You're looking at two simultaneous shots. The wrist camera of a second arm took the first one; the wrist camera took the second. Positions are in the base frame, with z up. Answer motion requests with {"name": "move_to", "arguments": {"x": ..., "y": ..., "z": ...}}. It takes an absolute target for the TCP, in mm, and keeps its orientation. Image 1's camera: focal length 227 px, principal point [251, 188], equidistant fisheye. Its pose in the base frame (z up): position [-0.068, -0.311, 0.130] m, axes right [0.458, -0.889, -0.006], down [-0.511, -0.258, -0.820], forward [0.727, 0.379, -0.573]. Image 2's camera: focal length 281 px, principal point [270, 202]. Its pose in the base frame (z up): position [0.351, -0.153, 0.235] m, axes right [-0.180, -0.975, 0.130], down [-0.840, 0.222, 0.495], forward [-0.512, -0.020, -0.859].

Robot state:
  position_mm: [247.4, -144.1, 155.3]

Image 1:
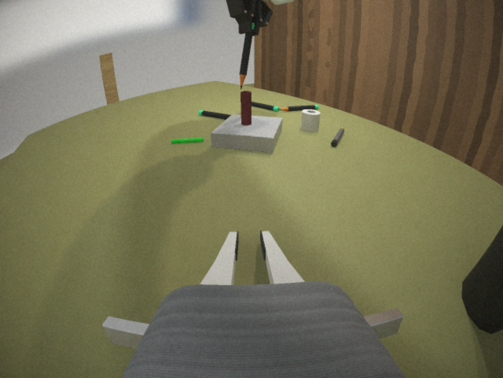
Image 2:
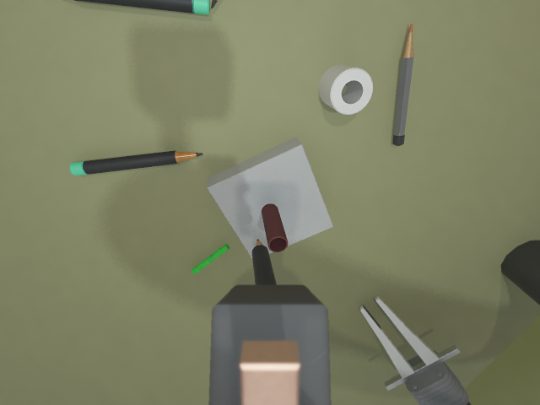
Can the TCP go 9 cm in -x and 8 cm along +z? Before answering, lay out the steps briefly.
Now at [247.4, -144.1, 155.3]
Move by [-90.0, 0.0, 80.0]
x: 247.4 - 90.0 = 157.4
y: -144.1 + 0.0 = -144.1
z: 155.3 + 80.0 = 235.3
Answer: {"name": "move_to", "arguments": {"x": 157.4, "y": -144.1, "z": 235.3}}
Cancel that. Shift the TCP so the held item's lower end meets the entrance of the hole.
{"name": "move_to", "arguments": {"x": 237.5, "y": -157.9, "z": 153.9}}
